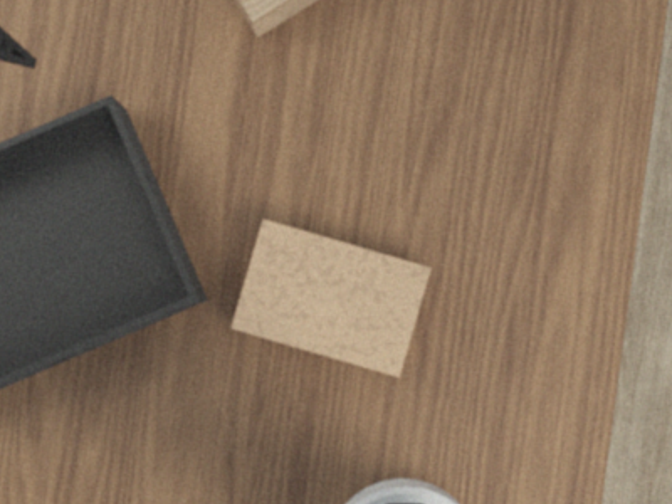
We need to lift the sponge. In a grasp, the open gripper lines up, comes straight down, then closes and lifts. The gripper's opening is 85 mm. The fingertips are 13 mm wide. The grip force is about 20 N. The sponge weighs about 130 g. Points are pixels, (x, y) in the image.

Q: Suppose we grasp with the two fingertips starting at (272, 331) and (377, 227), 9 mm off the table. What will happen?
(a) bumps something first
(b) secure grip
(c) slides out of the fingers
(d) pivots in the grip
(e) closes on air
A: a
